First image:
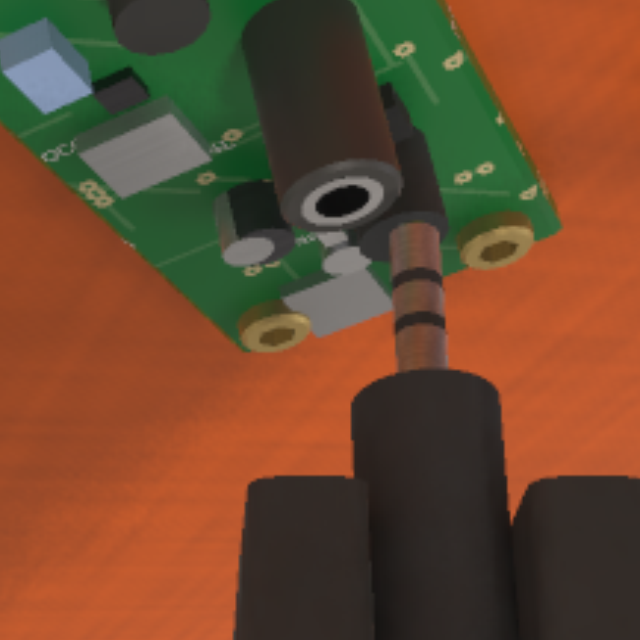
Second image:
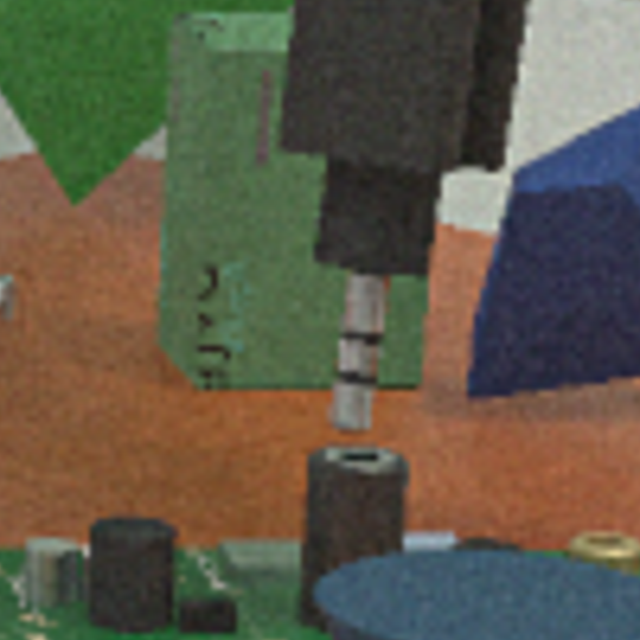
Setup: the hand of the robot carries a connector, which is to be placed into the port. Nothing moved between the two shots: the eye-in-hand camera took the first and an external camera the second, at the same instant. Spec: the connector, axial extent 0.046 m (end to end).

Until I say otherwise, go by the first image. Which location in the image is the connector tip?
[413, 230]
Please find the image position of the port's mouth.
[342, 201]
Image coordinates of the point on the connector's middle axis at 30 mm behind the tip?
[439, 623]
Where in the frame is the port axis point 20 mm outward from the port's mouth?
[404, 451]
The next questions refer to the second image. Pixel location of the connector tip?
[348, 431]
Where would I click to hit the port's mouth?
[358, 456]
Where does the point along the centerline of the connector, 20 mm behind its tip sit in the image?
[380, 198]
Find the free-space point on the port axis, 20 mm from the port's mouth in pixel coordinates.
[373, 229]
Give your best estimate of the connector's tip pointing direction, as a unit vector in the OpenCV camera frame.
[-0.13, 0.98, 0.18]
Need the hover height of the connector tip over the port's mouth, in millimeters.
3.3 mm
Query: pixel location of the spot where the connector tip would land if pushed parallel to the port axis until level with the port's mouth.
[346, 468]
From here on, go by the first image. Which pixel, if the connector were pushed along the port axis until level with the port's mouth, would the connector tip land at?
[403, 191]
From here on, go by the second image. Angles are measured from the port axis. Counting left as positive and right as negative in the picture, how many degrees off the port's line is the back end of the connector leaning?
-4°
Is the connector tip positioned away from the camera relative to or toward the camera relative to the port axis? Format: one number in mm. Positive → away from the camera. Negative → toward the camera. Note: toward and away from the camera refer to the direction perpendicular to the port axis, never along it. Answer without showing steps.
-4.3
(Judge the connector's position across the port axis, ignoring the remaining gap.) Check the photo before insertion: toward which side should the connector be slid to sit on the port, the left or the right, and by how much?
The right, 1.0 mm
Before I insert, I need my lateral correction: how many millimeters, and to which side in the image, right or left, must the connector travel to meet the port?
1.0 mm, right
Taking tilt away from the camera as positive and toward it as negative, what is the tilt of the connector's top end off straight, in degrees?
+9°
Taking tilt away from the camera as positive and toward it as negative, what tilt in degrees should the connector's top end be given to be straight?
-9°
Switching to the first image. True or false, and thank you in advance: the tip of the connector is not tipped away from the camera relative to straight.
False
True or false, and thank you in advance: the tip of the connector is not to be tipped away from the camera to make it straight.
True
